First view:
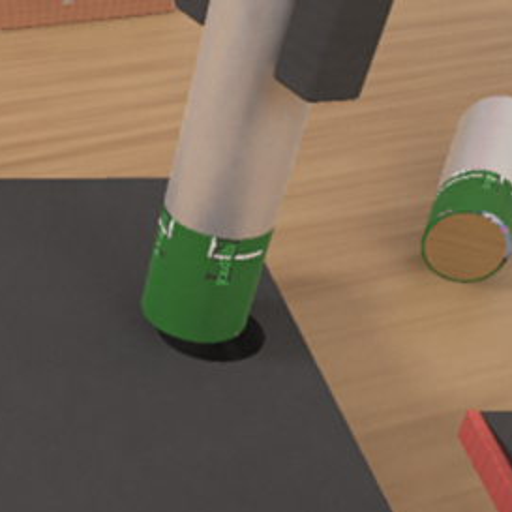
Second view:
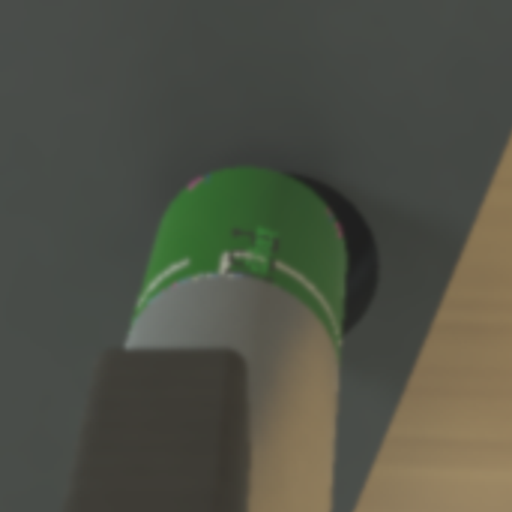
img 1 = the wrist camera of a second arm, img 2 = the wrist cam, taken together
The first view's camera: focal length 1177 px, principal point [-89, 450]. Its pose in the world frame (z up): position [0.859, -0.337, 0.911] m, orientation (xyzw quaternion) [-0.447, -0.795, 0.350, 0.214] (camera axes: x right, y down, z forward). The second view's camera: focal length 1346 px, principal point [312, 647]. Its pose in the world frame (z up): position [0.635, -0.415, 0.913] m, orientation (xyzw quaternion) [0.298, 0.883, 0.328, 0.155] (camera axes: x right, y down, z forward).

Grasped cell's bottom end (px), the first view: [193, 313]
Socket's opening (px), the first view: [210, 329]
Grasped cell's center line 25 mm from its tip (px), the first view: [226, 186]
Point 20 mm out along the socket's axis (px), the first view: [233, 231]
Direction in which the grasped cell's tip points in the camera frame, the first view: [-0.06, 0.75, 0.66]
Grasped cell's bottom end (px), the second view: [251, 258]
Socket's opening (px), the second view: [282, 267]
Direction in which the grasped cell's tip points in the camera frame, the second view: [0.05, -0.68, 0.73]
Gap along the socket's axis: 2.7 mm
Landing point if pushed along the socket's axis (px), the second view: [254, 245]
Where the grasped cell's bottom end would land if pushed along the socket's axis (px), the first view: [190, 325]

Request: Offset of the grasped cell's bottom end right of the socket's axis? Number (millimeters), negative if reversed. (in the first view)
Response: -3.5

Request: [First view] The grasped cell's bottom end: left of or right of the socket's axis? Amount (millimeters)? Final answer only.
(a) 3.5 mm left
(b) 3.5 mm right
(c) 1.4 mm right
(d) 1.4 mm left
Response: a

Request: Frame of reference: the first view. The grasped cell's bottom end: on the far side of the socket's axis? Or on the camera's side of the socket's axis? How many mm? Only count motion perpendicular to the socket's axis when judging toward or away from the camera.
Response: 0.0 mm

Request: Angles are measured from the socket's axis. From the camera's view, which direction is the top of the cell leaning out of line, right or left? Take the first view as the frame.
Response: Right

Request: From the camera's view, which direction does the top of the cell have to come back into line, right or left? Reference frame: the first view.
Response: Left
